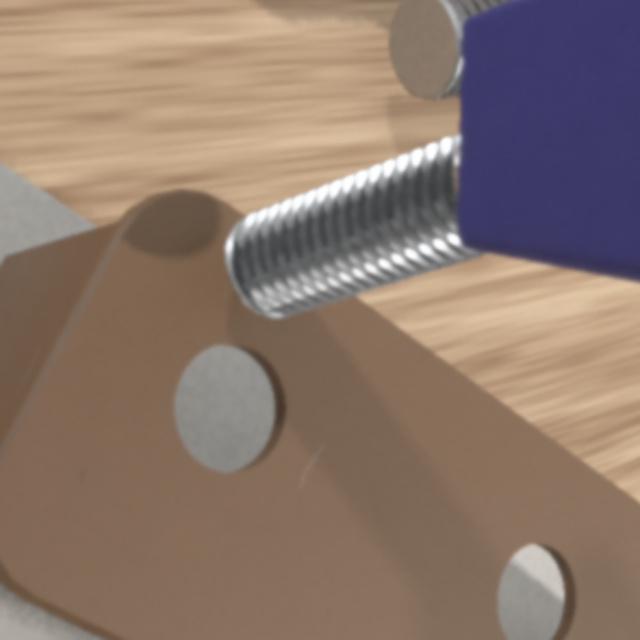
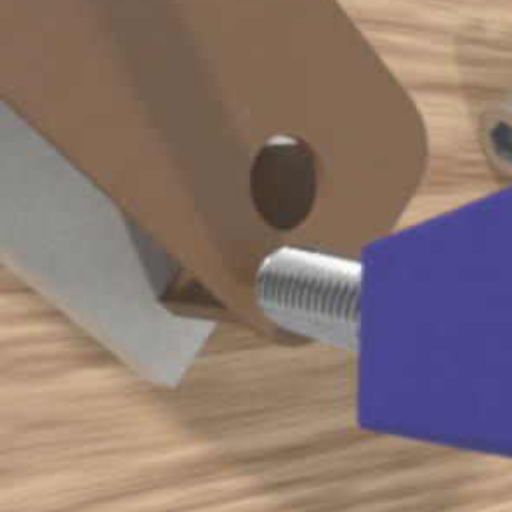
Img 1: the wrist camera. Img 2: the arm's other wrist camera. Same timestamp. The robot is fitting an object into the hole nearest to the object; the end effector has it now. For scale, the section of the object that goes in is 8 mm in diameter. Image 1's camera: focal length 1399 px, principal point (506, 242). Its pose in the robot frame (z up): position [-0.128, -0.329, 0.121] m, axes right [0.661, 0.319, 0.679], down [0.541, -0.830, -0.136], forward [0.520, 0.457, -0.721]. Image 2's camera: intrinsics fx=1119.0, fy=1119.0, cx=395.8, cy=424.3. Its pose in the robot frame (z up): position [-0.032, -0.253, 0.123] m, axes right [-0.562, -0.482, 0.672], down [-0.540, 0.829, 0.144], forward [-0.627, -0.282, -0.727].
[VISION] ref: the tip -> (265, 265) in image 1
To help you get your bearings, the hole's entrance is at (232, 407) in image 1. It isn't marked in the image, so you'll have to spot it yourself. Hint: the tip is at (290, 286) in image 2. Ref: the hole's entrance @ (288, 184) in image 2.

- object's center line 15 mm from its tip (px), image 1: (411, 215)
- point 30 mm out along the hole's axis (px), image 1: (514, 380)
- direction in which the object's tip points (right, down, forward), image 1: [-0.75, 0.23, 0.62]
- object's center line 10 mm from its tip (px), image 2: (345, 301)
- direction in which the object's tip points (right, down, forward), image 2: [-0.57, -0.24, 0.79]
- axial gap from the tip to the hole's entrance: 3.6 mm
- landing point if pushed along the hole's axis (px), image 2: (268, 284)
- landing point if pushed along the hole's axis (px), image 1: (238, 271)
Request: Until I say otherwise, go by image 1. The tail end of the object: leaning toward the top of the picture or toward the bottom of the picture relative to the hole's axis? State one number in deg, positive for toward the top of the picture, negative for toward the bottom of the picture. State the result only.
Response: +5
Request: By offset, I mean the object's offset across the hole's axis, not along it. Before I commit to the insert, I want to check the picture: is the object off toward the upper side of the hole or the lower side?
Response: It's off toward the upper side in the picture.
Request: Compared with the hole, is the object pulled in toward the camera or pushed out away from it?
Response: Pushed out
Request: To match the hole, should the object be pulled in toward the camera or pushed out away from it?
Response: Pulled in
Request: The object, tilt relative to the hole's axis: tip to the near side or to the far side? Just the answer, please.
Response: near side
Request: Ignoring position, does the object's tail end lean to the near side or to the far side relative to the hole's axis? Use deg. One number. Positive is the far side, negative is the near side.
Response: +7
